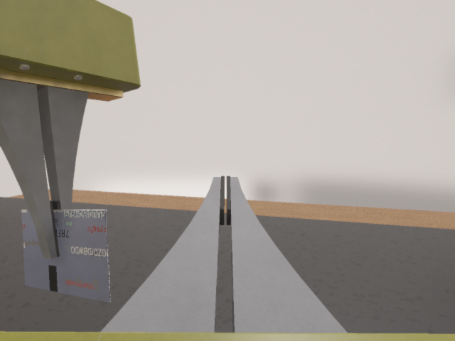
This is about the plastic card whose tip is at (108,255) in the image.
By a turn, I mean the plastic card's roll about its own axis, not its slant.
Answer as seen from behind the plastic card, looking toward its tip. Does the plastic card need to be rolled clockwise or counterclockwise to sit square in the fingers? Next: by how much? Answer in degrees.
Clockwise, 5°
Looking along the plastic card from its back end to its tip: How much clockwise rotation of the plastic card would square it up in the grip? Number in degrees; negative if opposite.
+5
